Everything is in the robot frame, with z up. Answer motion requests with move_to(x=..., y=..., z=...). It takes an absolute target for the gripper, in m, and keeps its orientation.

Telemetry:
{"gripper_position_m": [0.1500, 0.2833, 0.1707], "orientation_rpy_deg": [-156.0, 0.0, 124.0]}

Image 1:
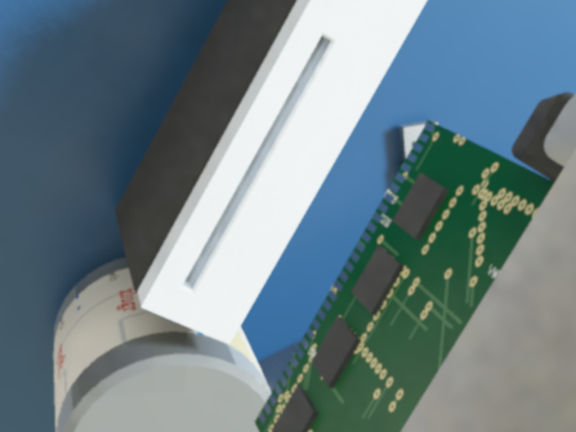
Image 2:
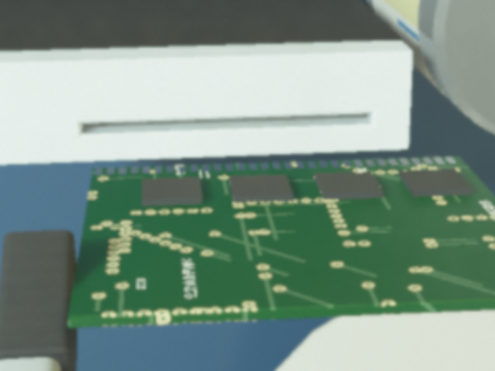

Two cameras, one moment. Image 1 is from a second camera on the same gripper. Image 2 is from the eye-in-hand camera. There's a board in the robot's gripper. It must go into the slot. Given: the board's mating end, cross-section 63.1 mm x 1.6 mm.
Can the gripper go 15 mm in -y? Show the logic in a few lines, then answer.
Now at [0.1500, 0.2833, 0.1707]
Move by [0.0000, -0.0150, 0.0000]
x: 0.1500 + 0.0000 = 0.1500
y: 0.2833 - 0.0150 = 0.2683
z: 0.1707 + 0.0000 = 0.1707
Final answer: move_to(x=0.1500, y=0.2683, z=0.1707)
